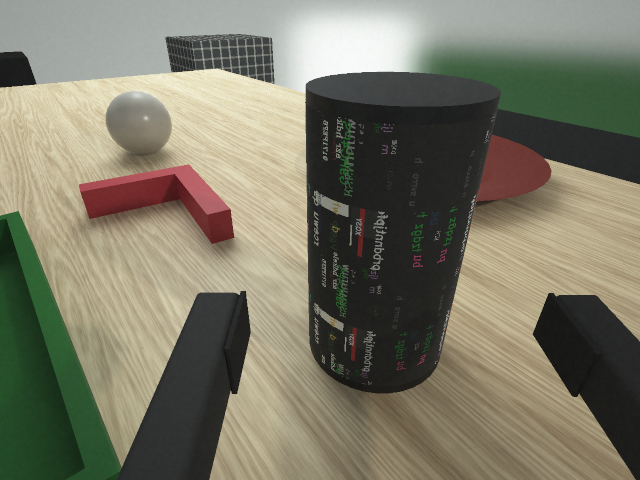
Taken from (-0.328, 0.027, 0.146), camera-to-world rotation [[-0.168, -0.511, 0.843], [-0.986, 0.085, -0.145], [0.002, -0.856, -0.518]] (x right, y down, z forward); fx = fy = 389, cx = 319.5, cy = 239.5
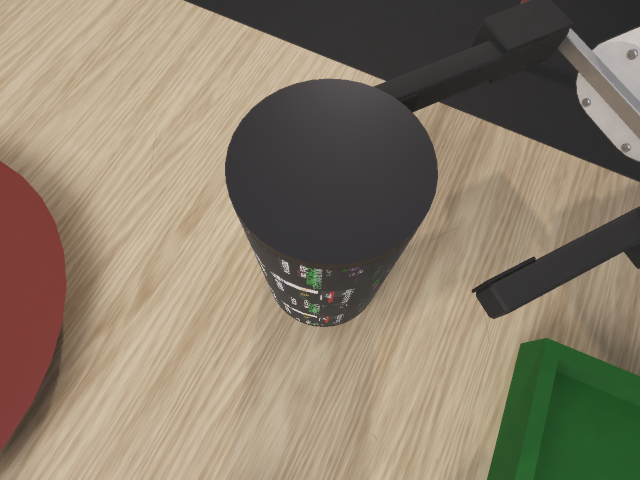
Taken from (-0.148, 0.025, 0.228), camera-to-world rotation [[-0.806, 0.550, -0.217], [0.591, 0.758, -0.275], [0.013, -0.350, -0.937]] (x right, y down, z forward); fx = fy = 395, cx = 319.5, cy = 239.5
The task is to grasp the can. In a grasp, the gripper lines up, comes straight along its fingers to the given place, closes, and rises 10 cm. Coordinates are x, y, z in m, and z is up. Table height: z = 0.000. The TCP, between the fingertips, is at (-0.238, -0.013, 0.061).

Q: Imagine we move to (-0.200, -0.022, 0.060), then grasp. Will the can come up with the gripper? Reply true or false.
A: true

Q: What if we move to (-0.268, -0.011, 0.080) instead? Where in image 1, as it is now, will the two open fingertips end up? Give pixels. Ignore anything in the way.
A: (234, 333) and (639, 336)

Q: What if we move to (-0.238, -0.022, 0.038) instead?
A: (280, 358) and (543, 360)

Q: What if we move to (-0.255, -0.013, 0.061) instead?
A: (249, 350) and (577, 352)

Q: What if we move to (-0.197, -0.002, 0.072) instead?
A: (217, 224) and (455, 225)

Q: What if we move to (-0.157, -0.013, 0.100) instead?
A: (238, 123) and (448, 124)

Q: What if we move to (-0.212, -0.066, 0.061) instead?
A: (383, 253) and (619, 254)

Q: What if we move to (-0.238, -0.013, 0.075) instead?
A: (246, 276) and (554, 278)
